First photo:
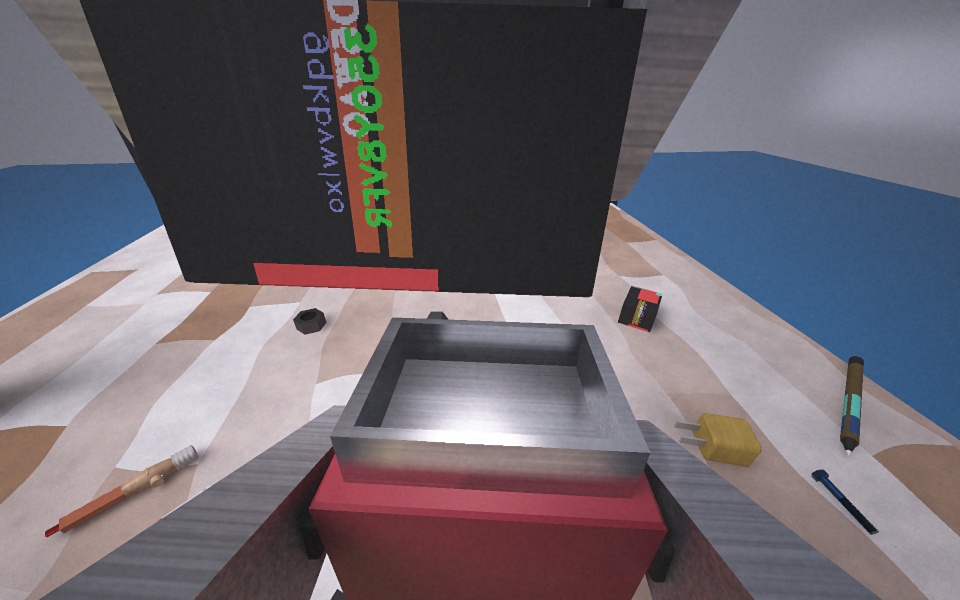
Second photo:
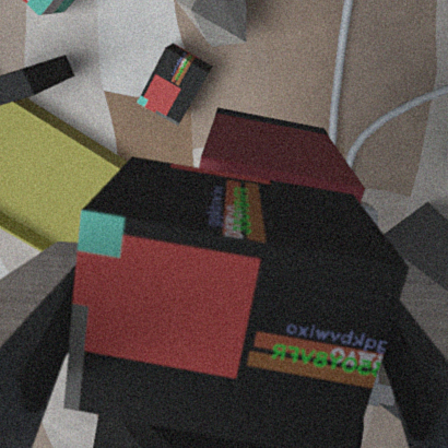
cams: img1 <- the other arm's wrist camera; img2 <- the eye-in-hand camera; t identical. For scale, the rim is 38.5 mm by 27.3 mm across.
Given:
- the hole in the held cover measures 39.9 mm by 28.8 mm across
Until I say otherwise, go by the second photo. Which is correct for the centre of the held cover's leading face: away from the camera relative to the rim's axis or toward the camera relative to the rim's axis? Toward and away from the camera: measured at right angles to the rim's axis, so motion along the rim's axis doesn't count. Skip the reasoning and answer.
toward

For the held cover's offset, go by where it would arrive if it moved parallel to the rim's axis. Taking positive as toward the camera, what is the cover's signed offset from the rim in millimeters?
+10.6 mm

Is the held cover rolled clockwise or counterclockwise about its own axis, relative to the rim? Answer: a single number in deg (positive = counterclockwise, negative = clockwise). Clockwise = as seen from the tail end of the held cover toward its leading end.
1

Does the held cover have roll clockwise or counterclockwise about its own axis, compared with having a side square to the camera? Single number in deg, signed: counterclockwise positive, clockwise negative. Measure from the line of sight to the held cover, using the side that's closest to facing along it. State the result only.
-7

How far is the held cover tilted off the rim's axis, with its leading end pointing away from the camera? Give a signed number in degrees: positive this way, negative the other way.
3

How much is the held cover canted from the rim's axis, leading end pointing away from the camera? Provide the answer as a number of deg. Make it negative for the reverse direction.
3

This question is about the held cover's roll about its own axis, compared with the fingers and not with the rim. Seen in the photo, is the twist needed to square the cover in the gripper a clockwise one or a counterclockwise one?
It's a counterclockwise twist.

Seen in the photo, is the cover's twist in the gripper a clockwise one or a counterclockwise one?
It's a clockwise twist.
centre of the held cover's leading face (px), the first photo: (417, 246)
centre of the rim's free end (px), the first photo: (490, 368)
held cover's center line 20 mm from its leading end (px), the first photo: (409, 95)
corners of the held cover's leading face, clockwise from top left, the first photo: (186, 283), (321, 218), (545, 226), (591, 298)
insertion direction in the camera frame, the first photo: [-0.01, 0.87, 0.49]
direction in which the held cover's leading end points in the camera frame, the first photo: [-0.03, 0.90, 0.43]
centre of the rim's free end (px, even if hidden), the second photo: (271, 247)
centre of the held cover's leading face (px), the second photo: (228, 249)
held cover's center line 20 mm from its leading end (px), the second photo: (224, 319)
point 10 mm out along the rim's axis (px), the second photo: (273, 272)
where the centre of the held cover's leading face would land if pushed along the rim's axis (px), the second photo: (231, 209)
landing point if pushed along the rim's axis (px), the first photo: (424, 335)

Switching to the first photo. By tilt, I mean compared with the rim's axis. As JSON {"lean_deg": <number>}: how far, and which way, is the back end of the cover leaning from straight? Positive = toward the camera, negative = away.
{"lean_deg": -3}

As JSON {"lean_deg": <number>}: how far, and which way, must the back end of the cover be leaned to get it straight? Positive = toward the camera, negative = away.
{"lean_deg": 3}

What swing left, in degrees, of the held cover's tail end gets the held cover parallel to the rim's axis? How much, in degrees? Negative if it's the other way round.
1

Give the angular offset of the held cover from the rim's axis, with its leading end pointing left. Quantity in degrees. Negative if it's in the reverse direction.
1
